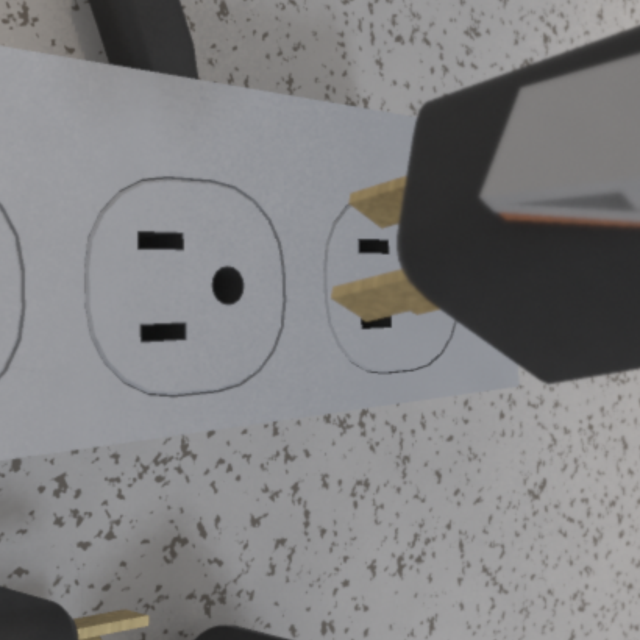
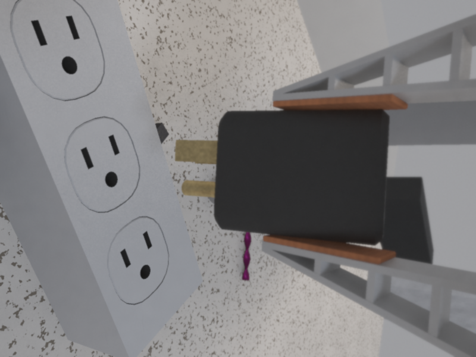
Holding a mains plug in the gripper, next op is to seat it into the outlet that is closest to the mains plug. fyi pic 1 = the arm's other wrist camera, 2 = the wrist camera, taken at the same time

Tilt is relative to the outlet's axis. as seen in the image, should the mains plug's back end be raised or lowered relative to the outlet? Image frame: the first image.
it should be lowered.
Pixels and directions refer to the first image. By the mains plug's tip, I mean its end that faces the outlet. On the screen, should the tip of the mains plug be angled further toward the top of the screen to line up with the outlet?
Yes
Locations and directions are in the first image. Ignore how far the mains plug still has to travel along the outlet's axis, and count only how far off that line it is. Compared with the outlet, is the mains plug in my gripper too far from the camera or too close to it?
It's too far from the camera.
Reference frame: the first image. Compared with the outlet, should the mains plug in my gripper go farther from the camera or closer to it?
It should go closer to the camera.
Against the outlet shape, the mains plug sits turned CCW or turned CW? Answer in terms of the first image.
CW
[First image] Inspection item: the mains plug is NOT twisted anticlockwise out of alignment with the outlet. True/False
True
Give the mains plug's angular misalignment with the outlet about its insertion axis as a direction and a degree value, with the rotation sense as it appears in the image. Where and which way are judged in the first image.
clockwise 26 deg
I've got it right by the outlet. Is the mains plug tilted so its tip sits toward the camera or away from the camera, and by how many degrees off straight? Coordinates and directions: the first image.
Tip toward the camera, 7°
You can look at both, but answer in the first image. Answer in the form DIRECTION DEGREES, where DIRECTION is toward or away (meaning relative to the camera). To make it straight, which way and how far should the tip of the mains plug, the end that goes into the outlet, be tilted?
away 7
